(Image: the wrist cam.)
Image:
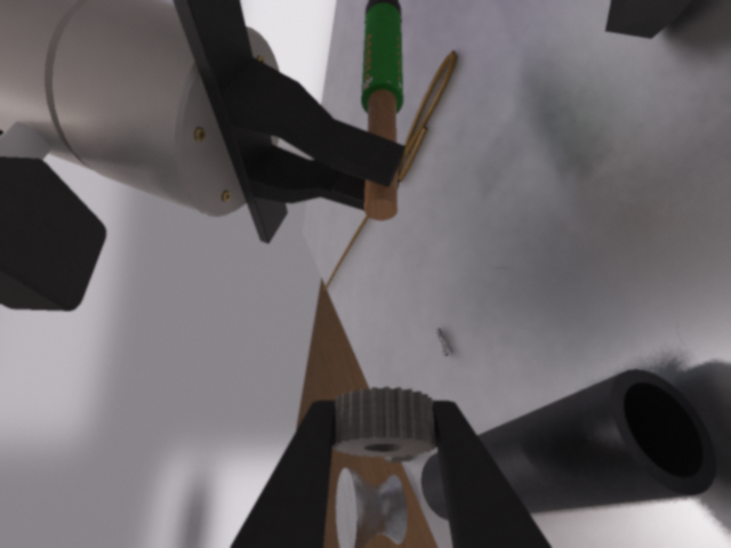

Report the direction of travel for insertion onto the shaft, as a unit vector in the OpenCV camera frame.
[0.02, -0.88, 0.48]
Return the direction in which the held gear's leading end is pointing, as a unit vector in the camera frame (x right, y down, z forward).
[0.00, -0.84, 0.55]
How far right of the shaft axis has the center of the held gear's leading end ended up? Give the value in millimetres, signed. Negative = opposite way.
1.5
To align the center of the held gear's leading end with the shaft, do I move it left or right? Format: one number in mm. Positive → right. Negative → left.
-1.5
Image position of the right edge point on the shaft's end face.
[397, 210]
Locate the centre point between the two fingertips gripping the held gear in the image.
[383, 405]
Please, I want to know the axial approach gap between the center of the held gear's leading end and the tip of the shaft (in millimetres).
67.2 mm
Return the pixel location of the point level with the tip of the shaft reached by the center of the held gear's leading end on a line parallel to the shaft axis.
[384, 236]
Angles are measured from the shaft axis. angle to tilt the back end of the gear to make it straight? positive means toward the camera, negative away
-4.4°
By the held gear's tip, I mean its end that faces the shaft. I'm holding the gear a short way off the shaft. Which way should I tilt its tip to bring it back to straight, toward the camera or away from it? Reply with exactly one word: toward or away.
toward
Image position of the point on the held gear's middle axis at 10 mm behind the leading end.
[384, 433]
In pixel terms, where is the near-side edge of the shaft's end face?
[381, 199]
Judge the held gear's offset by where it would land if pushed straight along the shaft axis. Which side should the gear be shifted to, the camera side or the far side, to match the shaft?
The camera side, 16.5 mm.
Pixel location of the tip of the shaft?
[381, 210]
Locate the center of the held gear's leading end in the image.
[383, 402]
